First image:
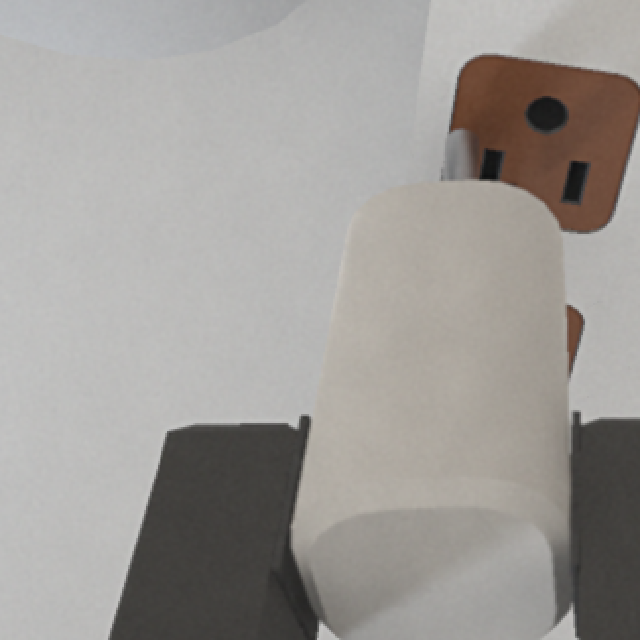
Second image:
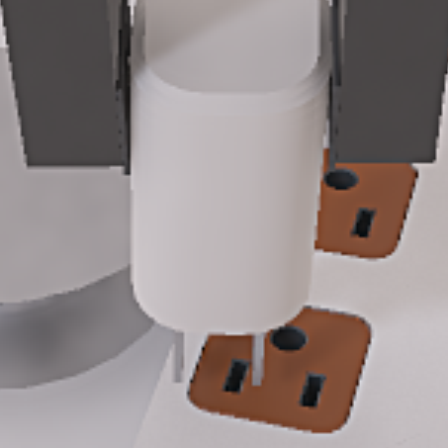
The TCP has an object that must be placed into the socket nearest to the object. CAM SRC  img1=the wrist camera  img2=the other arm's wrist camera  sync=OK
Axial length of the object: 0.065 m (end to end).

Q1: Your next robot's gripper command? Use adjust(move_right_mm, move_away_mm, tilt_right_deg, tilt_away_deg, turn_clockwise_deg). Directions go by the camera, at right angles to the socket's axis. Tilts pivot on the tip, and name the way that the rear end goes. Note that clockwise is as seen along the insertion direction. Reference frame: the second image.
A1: adjust(10.5, 1.4, 0, 4, 13)
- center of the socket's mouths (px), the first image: [539, 149]
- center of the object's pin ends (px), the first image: [466, 172]
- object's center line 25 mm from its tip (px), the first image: [457, 299]
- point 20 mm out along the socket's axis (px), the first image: [540, 234]
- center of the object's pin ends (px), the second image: [218, 347]
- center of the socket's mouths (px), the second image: [281, 361]
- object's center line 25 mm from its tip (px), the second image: [222, 237]
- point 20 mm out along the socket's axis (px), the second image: [288, 269]
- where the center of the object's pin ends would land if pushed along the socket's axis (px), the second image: [217, 363]
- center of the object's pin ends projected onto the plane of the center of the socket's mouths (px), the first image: [467, 157]
